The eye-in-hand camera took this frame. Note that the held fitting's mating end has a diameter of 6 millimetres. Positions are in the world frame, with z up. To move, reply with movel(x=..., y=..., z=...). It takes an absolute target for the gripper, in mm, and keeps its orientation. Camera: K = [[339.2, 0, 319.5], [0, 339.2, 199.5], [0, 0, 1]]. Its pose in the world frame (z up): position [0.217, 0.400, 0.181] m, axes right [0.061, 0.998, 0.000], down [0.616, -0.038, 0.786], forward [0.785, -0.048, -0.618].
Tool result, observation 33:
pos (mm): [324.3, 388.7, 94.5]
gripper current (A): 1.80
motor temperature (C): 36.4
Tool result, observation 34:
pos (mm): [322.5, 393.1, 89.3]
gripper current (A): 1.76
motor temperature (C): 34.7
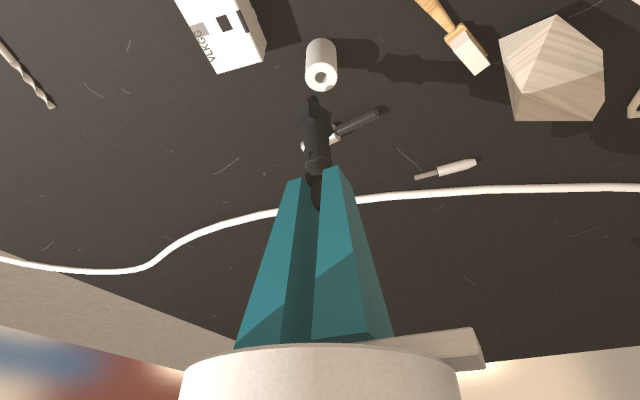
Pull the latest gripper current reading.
1.76 A
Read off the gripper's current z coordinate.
89.3 mm
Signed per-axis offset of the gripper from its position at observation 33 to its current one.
[-1.8, 4.4, -5.2]
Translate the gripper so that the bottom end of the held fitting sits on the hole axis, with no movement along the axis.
movel(x=316.2, y=398.0, z=89.3)
